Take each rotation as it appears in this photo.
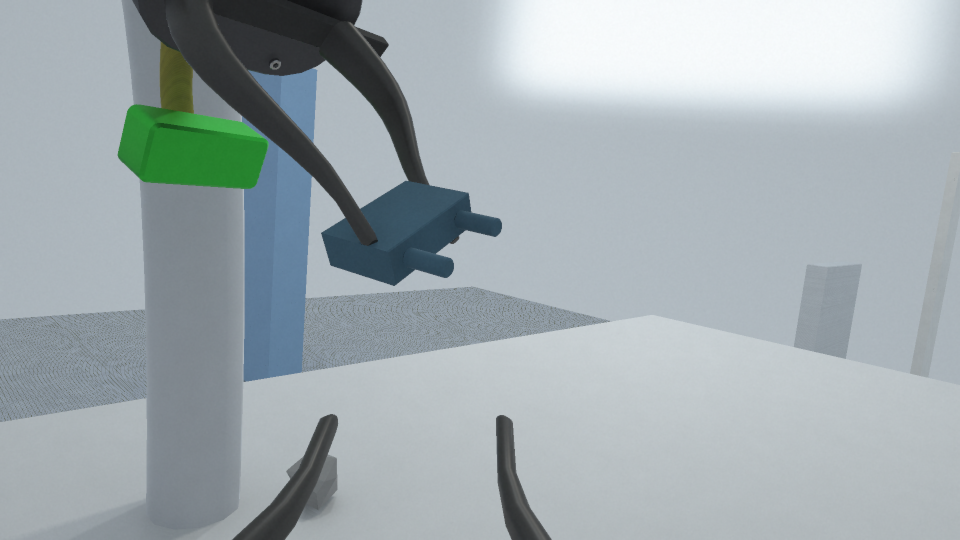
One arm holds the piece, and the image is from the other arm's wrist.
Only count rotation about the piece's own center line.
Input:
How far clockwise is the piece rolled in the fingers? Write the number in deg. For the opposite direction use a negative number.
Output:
-27.0

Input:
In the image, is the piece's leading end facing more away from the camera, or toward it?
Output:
Toward
